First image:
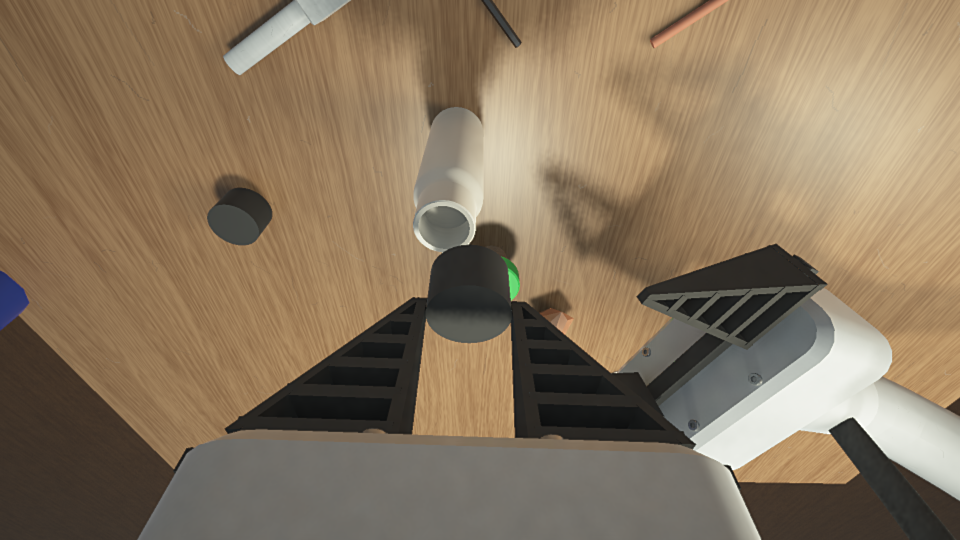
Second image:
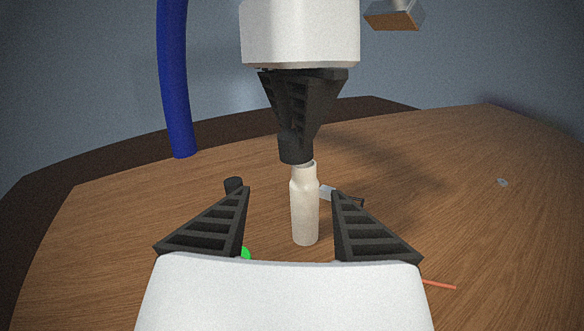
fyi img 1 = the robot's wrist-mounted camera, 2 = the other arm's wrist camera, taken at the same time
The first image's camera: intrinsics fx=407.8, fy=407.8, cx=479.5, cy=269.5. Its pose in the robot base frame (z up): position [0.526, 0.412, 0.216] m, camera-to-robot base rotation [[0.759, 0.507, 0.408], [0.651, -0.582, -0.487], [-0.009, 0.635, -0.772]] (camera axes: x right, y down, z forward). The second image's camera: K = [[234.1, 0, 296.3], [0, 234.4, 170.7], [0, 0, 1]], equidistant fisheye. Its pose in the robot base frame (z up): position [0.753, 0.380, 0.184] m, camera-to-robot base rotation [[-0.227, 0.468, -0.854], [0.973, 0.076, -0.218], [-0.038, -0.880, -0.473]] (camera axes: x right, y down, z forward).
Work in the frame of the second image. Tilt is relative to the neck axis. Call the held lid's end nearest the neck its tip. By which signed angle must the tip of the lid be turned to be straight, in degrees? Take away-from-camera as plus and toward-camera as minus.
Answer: -2°
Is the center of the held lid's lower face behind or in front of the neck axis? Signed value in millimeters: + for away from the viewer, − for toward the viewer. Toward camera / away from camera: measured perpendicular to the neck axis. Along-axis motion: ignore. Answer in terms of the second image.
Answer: -13.8
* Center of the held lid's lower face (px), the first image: (469, 274)
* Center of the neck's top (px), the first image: (444, 228)
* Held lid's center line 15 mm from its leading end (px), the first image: (469, 305)
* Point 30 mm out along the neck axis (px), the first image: (436, 282)
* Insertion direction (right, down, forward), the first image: [0.01, -0.64, 0.77]
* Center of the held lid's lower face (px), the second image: (296, 156)
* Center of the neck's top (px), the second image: (303, 162)
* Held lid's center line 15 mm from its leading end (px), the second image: (295, 140)
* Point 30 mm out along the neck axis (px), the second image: (302, 131)
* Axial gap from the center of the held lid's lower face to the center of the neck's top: 12.5 mm
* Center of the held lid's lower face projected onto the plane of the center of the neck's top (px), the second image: (297, 170)
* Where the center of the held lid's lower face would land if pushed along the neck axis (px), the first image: (470, 253)
